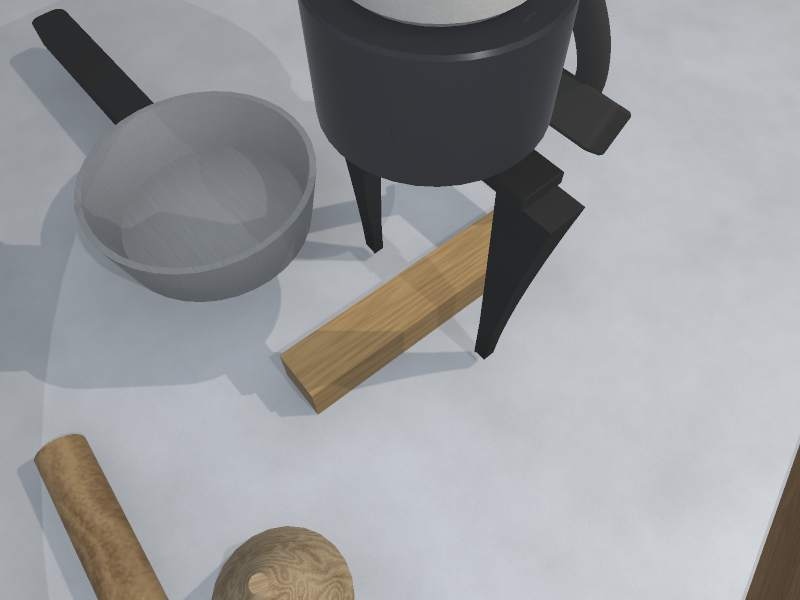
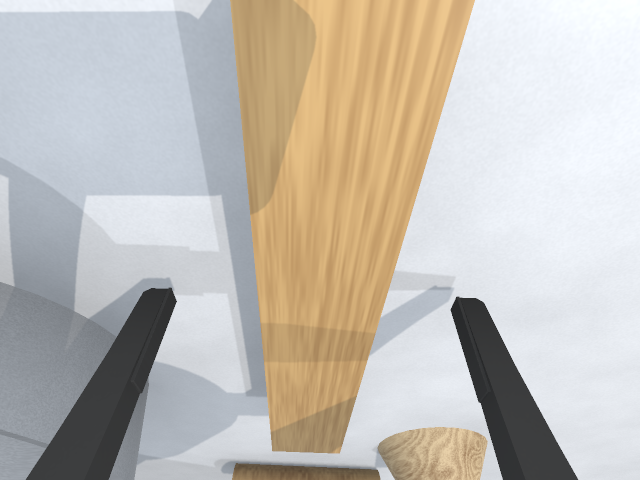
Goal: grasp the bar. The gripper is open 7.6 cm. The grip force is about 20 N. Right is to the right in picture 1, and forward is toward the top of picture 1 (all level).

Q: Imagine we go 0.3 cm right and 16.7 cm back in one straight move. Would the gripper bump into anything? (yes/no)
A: yes
